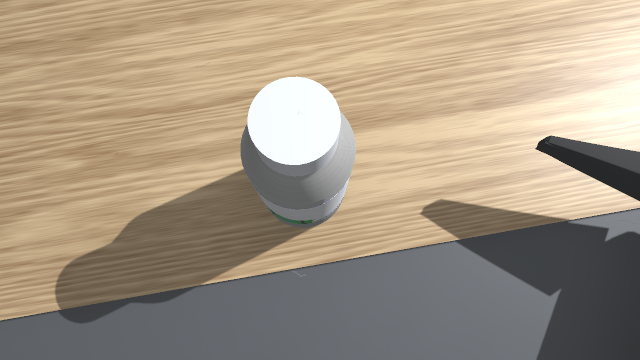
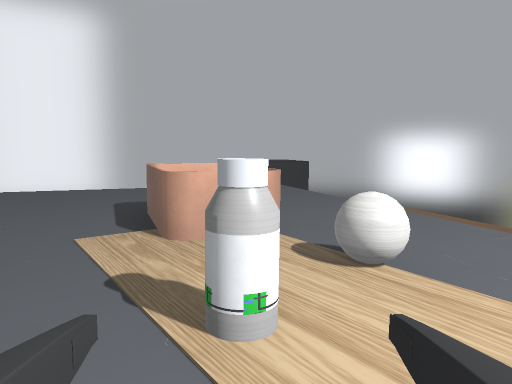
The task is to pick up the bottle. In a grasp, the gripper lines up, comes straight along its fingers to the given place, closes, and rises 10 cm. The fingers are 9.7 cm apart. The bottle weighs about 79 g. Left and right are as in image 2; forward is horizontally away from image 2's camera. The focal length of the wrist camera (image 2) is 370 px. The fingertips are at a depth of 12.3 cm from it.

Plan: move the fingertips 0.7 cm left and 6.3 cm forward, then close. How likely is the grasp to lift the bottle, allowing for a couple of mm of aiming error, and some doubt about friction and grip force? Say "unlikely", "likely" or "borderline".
unlikely

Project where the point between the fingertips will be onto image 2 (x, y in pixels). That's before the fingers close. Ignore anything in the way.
[235, 265]

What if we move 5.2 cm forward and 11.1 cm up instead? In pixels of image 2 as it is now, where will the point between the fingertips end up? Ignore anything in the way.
[250, 28]
